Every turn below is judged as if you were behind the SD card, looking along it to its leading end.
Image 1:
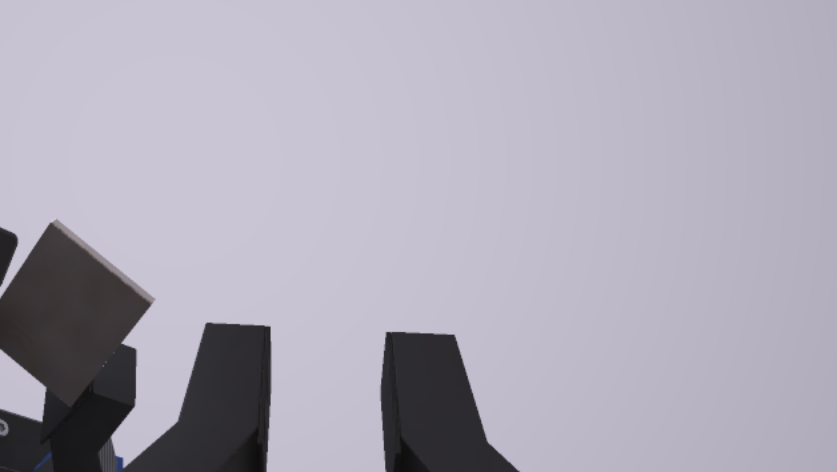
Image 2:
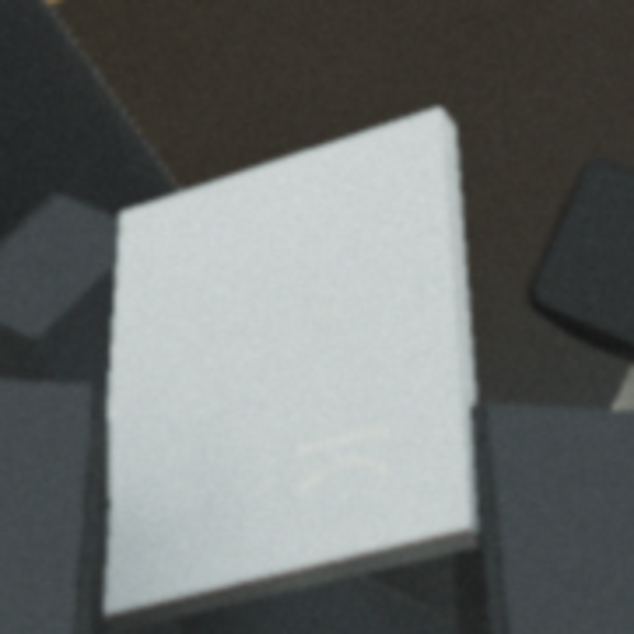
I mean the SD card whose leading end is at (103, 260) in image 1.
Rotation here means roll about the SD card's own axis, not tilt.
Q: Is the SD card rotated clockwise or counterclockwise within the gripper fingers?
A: Counterclockwise
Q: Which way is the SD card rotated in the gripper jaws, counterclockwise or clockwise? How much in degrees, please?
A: 29° counterclockwise
